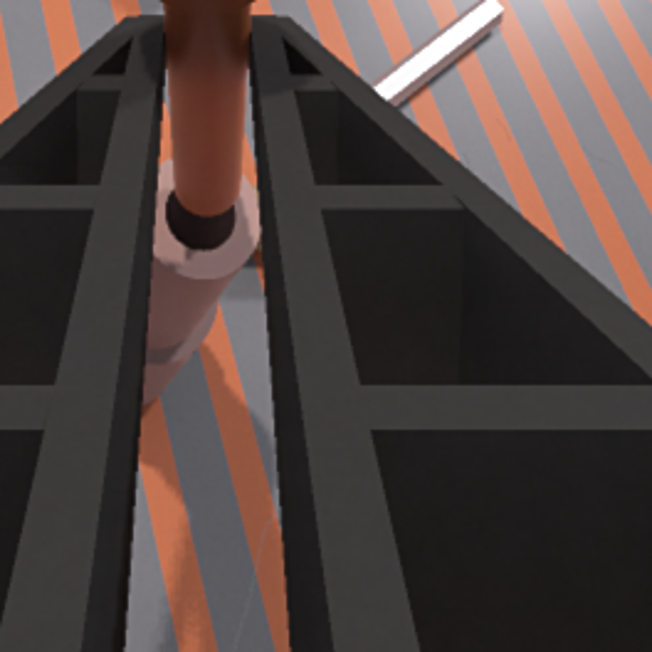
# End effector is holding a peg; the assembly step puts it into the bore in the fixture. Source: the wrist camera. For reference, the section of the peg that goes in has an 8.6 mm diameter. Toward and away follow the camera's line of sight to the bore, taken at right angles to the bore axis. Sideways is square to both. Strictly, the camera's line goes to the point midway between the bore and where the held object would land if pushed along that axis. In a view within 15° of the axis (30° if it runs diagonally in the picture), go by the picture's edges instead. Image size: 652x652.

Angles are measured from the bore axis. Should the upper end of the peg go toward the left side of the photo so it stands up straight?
No

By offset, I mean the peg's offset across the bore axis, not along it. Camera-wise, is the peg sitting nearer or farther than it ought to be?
farther
